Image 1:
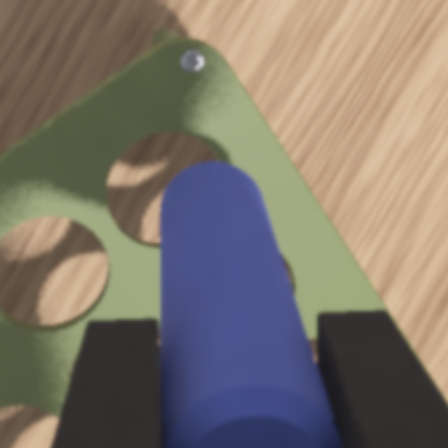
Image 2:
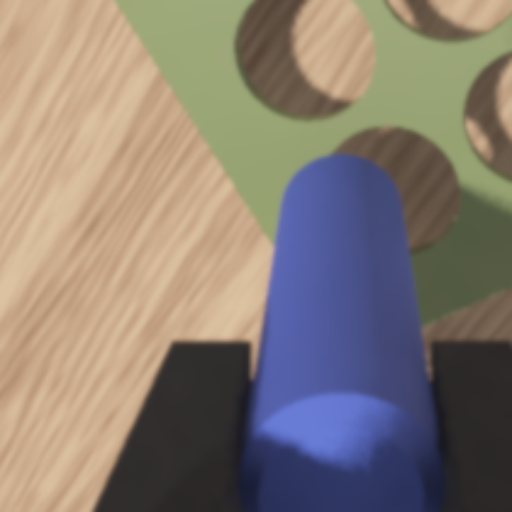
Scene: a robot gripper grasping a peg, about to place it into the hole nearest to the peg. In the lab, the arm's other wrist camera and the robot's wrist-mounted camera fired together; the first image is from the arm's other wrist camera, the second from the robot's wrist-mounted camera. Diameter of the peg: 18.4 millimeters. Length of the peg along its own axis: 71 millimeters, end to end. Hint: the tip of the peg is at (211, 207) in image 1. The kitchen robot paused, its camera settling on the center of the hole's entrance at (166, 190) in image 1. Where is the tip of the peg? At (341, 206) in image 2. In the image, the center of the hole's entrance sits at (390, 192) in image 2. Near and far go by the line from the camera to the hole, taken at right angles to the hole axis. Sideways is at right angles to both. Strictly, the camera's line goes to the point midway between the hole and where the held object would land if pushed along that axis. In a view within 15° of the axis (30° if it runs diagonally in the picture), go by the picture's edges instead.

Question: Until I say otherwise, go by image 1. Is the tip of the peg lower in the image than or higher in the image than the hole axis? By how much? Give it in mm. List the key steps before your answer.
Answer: Tip at (211, 207), hole at (166, 190)
Gap along the axis ≈ 8.9 mm
Pushed straight in, it lands at (199, 191)
Its miss has a component of 2.9 px toward the bottom of the picture
Scale that way ≈ 5.15 px/mm
Offset = 2.9 / 5.15 = 0.6 mm
So: 0.6 mm lower

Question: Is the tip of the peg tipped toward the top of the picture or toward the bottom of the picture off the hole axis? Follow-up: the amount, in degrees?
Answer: 2° up

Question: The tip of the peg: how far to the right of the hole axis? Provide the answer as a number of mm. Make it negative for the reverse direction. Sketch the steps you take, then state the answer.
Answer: Tip at (211, 207), hole at (166, 190)
Gap along the axis ≈ 8.9 mm
Pushed straight in, it lands at (199, 191)
Its miss has a component of 32.9 px to the right
Scale that way ≈ 5.27 px/mm
Offset = 32.9 / 5.27 = 6.2 mm
So: 6.2

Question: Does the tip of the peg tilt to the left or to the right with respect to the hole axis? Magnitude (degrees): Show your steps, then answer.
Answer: Tip at (211, 207)
50 mm back along its center line: (236, 361)
If it were straight, that would be at (313, 342)
The difference has a component of 75.1 px to the left
At about 7.91 px/mm, that's 75.1 / 7.91 = 9.5 mm
Its tail end leans asin(9.5 / 50) = 11° that way, so its tip points to the right
So: 11° right
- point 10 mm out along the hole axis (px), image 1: (178, 208)
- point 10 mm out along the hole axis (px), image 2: (380, 217)
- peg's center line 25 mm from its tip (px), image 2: (341, 275)
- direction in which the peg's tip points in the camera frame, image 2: [0.00, -0.28, 0.96]
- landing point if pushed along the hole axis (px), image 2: (351, 185)

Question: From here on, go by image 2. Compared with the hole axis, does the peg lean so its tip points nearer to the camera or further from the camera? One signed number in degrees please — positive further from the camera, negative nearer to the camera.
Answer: 6
